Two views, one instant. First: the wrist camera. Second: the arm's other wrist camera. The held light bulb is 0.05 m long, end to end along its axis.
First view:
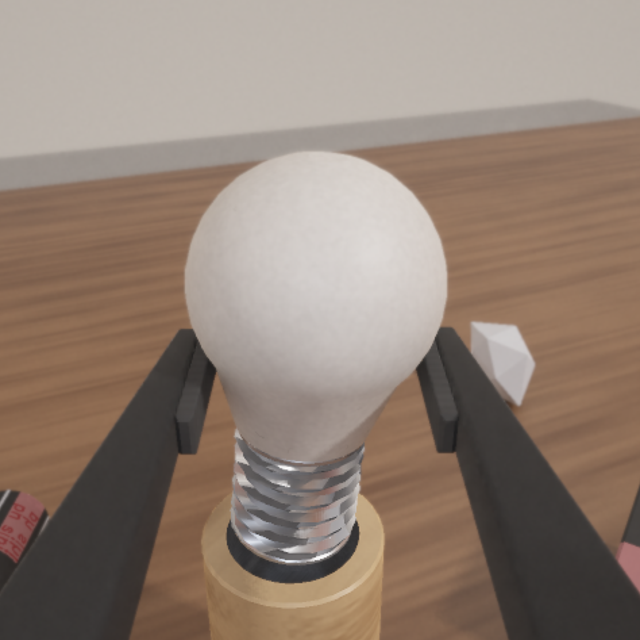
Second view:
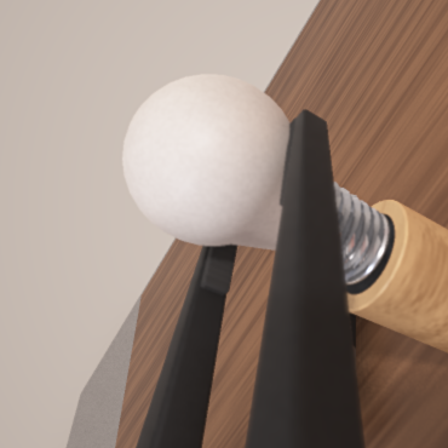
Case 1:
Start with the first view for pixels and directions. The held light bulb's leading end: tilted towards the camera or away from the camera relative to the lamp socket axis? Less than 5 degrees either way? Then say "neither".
neither

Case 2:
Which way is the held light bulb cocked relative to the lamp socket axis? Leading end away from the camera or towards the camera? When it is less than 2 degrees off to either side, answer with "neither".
neither

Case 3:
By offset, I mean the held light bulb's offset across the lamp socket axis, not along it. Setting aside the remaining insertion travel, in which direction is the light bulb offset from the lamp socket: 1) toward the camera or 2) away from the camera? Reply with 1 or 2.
2

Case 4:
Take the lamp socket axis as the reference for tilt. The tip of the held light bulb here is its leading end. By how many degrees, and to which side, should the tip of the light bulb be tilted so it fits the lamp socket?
6° to the right

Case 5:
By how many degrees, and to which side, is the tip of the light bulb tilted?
6° to the left

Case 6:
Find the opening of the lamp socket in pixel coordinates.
(292,530)

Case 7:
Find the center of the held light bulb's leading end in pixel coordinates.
(292,521)

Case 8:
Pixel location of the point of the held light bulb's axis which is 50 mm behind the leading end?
(328,158)

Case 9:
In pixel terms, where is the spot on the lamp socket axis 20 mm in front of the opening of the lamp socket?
(289,407)

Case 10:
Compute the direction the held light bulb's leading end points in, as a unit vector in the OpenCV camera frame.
[-0.09, 0.89, 0.44]

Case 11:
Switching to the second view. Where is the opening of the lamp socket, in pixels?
(366,253)

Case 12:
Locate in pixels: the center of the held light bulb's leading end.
(362,248)

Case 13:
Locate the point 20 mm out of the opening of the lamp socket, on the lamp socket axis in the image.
(284,213)

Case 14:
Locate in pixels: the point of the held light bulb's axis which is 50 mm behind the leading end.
(137,115)

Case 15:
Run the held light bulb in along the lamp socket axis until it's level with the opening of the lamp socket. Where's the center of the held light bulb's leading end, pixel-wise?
(366,250)

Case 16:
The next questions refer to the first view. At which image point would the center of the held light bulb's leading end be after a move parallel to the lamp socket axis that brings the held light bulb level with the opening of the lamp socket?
(292,526)
